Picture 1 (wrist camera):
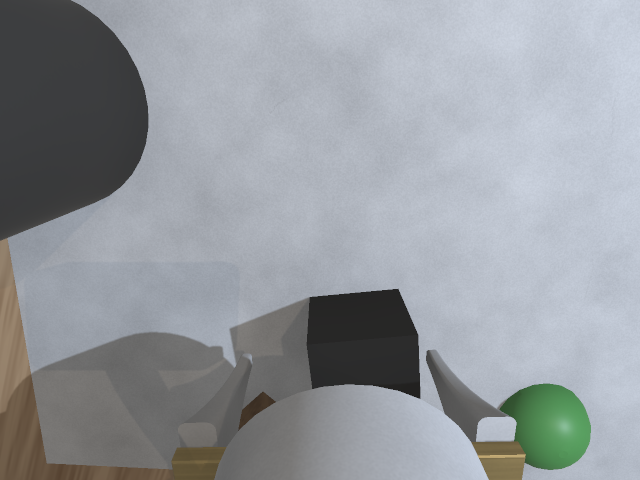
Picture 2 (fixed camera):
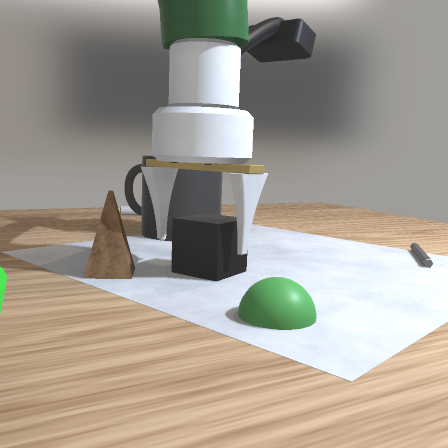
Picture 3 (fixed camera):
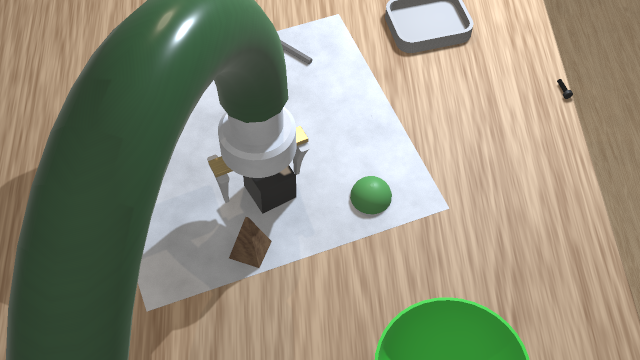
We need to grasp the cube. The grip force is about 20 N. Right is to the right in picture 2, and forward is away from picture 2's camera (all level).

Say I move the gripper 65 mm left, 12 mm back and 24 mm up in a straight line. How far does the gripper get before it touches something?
About 12 mm
